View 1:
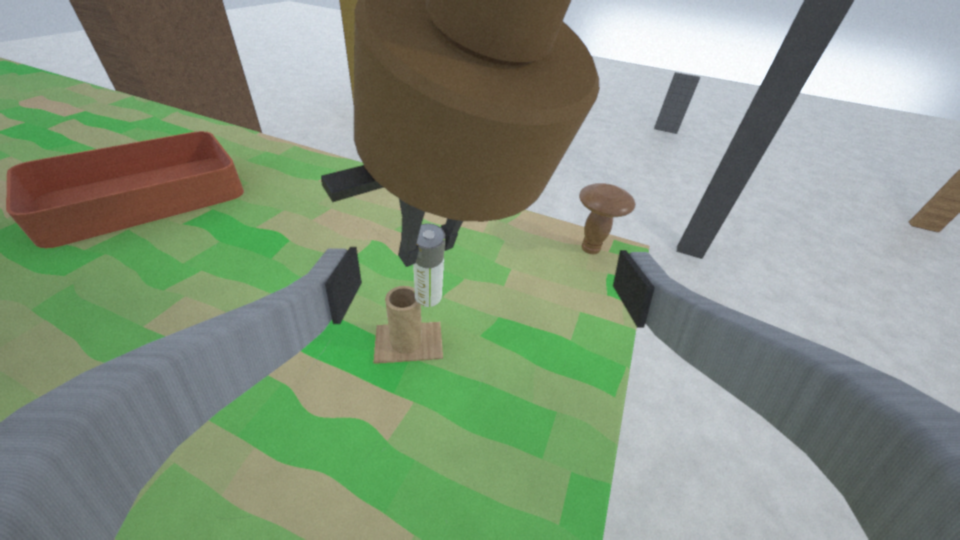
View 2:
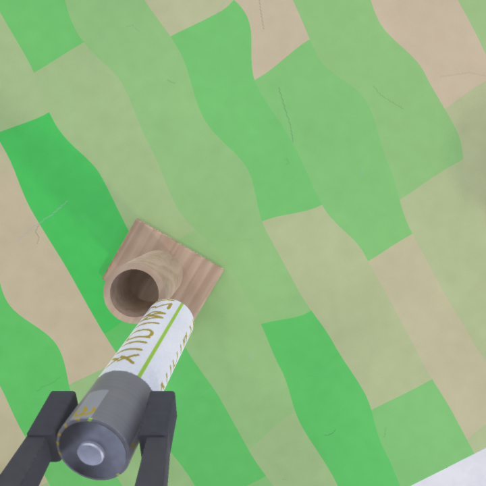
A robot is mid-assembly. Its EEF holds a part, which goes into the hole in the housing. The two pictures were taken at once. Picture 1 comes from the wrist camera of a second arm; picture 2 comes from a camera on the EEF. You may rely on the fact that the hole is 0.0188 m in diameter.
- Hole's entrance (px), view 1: (402, 297)
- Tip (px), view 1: (428, 295)
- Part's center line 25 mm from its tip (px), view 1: (428, 275)
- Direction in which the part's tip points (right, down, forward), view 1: [-0.11, 0.56, 0.82]
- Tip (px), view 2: (170, 320)
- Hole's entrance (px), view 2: (134, 293)
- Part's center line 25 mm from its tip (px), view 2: (148, 356)
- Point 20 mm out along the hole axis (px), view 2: (119, 305)
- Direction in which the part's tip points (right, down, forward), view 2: [0.12, -0.30, 0.95]
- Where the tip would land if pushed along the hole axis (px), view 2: (171, 318)
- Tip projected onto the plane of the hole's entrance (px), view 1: (428, 297)
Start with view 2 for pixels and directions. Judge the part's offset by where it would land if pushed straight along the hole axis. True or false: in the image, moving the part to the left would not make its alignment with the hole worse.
True
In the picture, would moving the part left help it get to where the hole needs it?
Yes
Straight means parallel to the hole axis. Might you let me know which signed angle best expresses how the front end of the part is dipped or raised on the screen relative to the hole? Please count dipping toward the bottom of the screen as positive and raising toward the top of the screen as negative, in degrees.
-12°
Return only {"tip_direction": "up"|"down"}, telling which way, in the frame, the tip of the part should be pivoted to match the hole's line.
{"tip_direction": "down"}
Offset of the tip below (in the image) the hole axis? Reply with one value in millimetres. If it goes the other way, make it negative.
10
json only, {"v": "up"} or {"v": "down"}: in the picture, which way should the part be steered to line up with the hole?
{"v": "up"}
